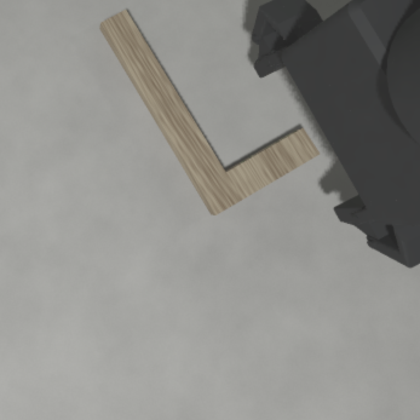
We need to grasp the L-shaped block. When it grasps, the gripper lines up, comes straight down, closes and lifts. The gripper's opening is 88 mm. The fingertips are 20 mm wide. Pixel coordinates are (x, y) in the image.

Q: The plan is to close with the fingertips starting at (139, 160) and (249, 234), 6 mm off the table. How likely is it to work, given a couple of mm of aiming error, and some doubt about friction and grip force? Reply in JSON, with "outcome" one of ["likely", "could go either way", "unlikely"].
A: {"outcome": "unlikely"}
